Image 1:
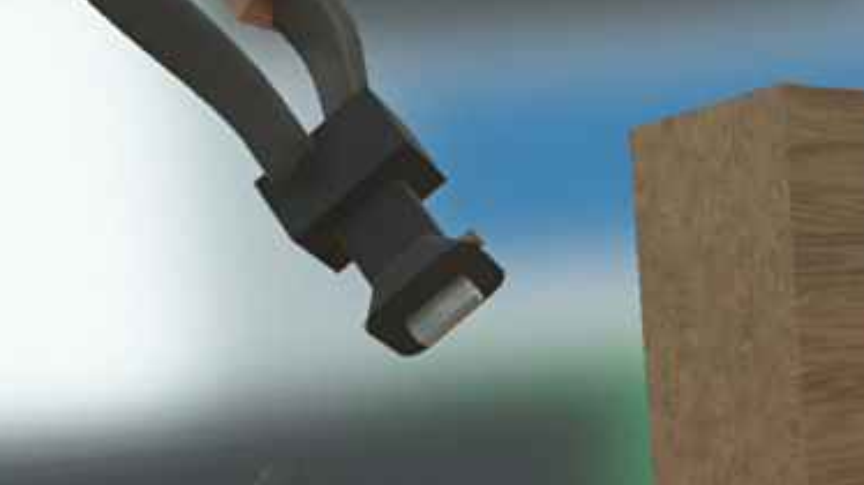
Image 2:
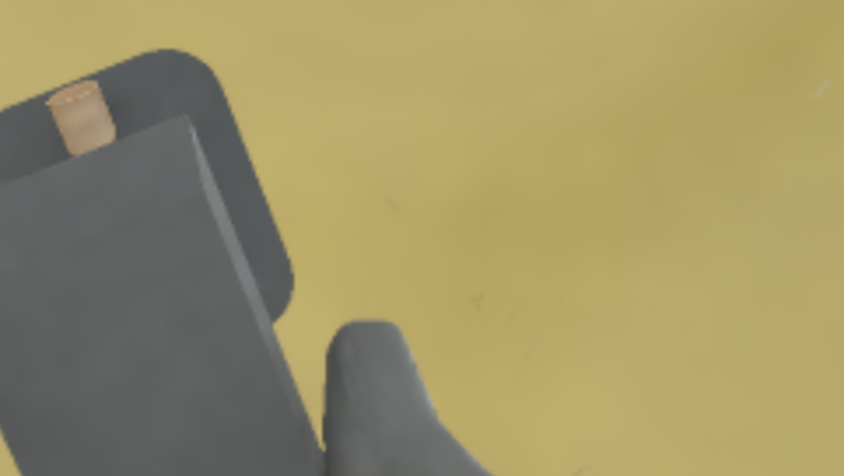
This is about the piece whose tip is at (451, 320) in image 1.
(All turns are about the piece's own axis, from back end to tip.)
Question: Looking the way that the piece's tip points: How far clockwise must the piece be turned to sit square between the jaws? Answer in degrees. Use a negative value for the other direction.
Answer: +22
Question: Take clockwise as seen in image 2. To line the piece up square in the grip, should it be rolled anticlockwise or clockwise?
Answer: clockwise
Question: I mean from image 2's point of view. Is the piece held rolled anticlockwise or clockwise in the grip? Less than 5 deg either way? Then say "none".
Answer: anticlockwise
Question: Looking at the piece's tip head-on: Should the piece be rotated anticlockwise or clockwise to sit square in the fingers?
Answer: anticlockwise
